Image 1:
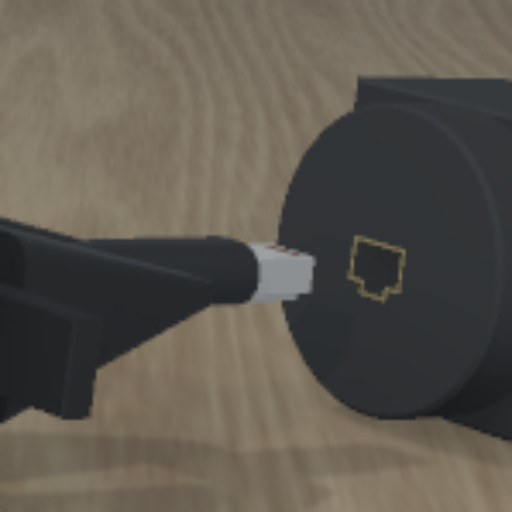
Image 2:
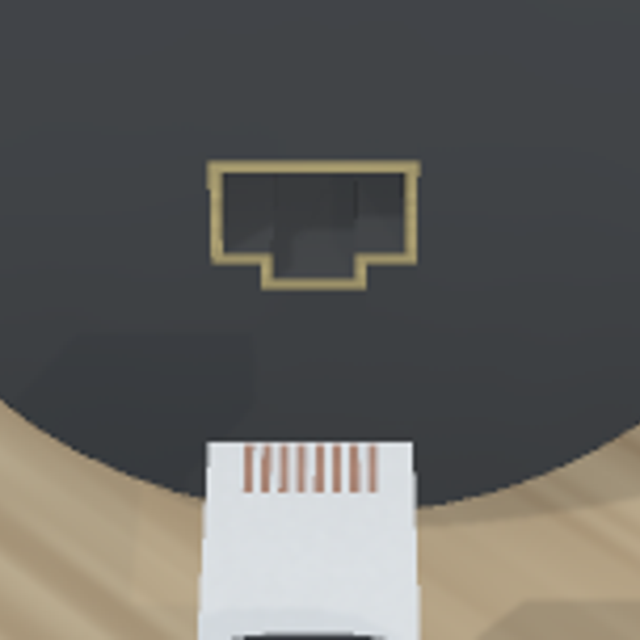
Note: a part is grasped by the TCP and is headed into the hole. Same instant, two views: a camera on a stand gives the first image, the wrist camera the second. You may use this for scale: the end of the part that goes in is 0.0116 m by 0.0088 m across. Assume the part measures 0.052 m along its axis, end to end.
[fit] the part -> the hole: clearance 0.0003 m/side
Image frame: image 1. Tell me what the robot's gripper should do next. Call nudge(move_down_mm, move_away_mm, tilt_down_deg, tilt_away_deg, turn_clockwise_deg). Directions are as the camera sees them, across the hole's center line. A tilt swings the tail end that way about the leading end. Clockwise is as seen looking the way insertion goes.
nudge(-0.1, 0.0, 0, 0, 0)

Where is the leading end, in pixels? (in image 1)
x=291, y=268

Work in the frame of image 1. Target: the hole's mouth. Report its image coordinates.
x=376, y=264

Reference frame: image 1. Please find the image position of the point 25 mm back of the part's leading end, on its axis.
x=191, y=271

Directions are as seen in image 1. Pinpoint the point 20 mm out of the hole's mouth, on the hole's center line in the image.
x=300, y=267

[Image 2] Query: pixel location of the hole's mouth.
x=313, y=213

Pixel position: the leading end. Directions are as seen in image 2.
x=310, y=479

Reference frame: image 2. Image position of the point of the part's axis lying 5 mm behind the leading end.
x=310, y=549

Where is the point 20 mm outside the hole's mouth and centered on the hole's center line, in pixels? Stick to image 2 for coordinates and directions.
x=311, y=447

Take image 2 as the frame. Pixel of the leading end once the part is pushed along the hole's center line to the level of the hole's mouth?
x=313, y=215

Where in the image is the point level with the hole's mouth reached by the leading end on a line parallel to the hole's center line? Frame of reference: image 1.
x=376, y=265
